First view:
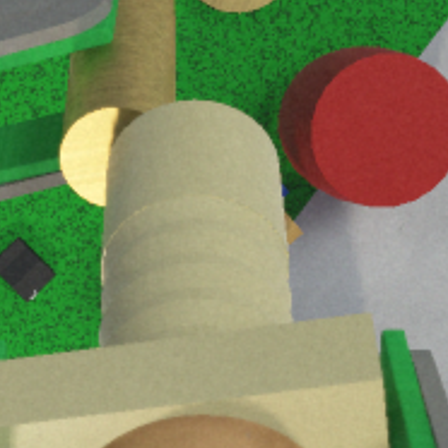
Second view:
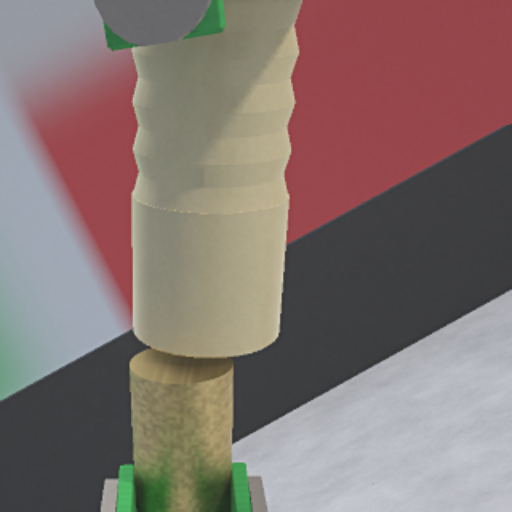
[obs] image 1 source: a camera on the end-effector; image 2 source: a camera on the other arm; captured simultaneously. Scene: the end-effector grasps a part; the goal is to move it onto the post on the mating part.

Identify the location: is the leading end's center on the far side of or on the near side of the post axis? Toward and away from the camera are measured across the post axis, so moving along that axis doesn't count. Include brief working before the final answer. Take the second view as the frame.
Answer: The second view: leading end at (205, 330), post at (181, 363)
The first view: leading end at (192, 173), post at (118, 159)
Let g be the gap along the axis, d the offset away from the second view's camera, and s the offset to the right in the second view
s ≈ 3.6 mm
In the second view it looks 4.8 mm out along the axis: 0.92 g + 0.38 d - 0.01 s = 4.8
In the first view it looks 9.5 mm across the axis (right is positive): 0.95 d + 0.32 s = 9.5
Solving: g = 1.6 mm, d = 8.8 mm
Answer: Far side
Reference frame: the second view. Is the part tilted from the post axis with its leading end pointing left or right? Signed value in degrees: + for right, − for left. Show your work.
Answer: Leading end at (205, 330)
30 mm back along its center line: (212, 118)
If it were straight, that would be at (205, 118)
The difference has a component of 7.3 px right
At about 7.46 px/mm, that's 7.3 / 7.46 = 1.0 mm
Its tail end leans asin(1.0 / 30) = 2° that way, so its leading end points left
Answer: -2
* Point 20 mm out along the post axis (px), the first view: (114, 250)
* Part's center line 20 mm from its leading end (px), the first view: (194, 271)
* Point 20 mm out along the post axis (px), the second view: (179, 222)
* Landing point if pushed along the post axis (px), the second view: (205, 340)
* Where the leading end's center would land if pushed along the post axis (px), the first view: (192, 167)
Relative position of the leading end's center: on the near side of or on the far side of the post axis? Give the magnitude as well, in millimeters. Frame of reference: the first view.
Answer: Far side, 1.1 mm
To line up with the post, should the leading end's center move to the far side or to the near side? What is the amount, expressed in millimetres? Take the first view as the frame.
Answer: Near side, 1.1 mm
